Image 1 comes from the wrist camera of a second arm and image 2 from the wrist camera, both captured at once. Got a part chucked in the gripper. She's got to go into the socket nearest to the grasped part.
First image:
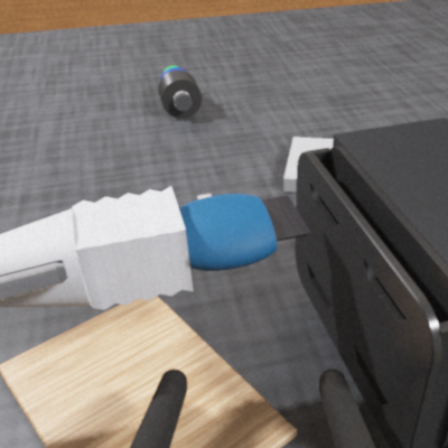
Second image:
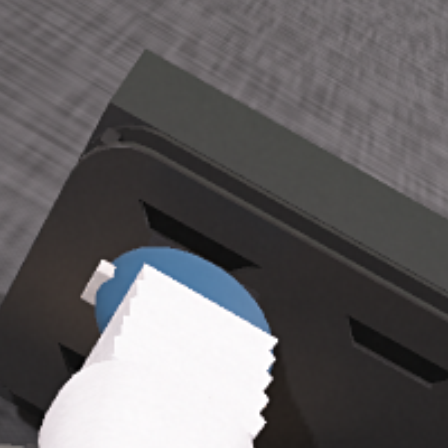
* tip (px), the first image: [298, 217]
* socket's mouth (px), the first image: [323, 207]
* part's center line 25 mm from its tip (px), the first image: [225, 230]
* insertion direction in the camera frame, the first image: [0.95, -0.19, 0.23]
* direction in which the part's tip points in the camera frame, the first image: [0.95, -0.19, 0.23]
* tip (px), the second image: [202, 269]
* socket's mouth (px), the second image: [194, 243]
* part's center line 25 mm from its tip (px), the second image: [185, 324]
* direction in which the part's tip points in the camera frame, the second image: [0.18, -0.43, 0.89]
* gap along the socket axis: 9.6 mm
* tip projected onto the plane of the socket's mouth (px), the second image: [208, 250]
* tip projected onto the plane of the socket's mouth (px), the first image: [326, 212]
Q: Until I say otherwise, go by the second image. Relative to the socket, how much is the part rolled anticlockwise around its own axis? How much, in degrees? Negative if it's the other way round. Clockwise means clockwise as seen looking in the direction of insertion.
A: -1
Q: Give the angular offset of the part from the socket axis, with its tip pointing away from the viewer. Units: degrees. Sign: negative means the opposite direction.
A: 0
